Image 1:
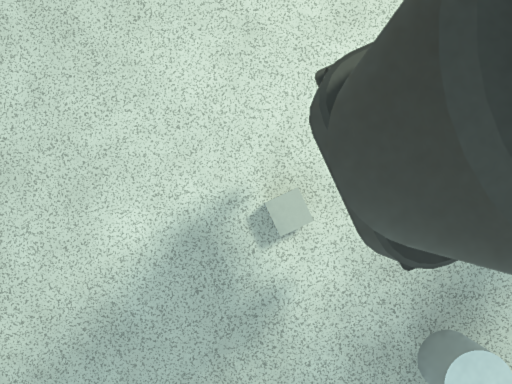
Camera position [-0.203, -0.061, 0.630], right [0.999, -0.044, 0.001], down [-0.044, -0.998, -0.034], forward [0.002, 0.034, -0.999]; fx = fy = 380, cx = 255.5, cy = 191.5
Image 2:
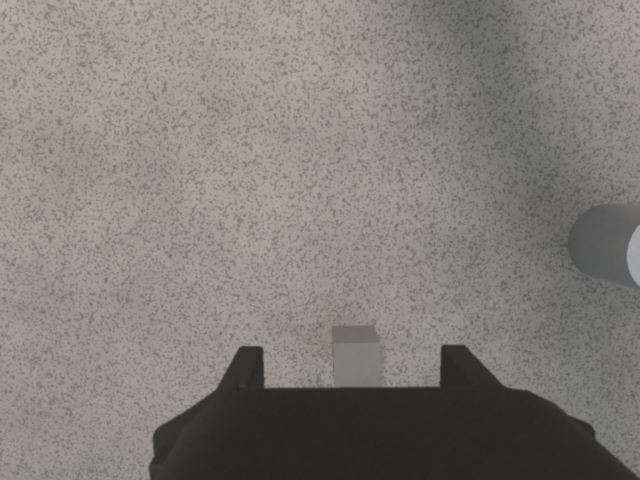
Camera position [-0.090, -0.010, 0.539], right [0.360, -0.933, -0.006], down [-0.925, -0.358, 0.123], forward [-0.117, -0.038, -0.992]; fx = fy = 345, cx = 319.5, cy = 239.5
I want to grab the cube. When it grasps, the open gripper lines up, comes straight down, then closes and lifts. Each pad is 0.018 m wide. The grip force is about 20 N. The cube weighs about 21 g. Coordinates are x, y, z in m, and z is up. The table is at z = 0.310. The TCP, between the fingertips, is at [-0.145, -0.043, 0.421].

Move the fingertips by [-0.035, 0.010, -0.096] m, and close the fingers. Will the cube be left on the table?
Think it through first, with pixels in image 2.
Open fingertips: [256, 340] and [354, 339]
Their height above the table: 0.015 m
Way in: a finger hits the cube at [358, 363].
Answer: Yes

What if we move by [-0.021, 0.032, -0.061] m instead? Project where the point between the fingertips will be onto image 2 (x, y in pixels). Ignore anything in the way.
[272, 330]

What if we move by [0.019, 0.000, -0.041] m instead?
[359, 292]

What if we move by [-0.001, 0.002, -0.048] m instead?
[337, 324]

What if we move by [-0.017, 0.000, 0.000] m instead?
[334, 412]
